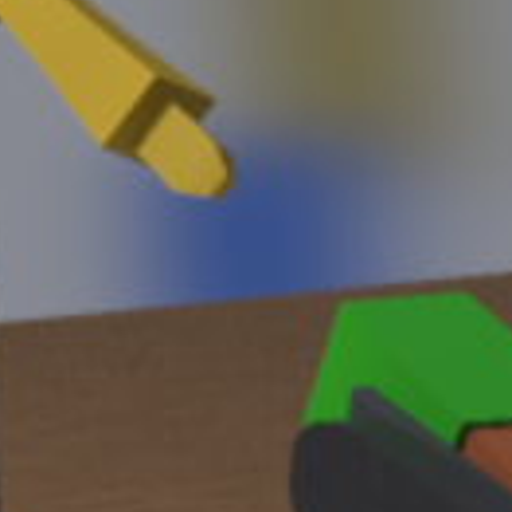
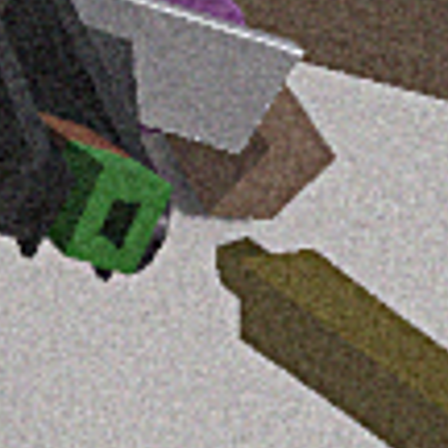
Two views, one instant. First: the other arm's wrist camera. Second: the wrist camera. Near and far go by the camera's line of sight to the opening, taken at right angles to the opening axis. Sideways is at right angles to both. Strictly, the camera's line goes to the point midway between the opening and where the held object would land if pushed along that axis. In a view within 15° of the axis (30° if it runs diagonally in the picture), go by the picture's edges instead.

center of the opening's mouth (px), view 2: (118, 221)
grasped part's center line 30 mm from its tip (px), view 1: (73, 40)
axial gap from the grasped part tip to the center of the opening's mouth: 18.9 mm
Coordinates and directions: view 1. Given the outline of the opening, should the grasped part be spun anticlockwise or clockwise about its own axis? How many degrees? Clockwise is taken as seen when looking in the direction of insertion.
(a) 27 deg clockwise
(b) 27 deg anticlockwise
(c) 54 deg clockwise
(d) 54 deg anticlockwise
a
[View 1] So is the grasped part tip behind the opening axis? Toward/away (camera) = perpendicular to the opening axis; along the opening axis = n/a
no
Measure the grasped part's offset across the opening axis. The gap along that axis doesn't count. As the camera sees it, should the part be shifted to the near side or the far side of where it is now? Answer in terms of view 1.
the far side
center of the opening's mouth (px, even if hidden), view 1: (380, 361)
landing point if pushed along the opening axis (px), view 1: (361, 326)
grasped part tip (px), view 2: (221, 254)
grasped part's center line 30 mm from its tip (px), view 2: (388, 376)
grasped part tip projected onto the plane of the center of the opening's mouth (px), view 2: (148, 200)
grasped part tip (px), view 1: (223, 188)
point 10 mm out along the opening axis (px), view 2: (152, 249)
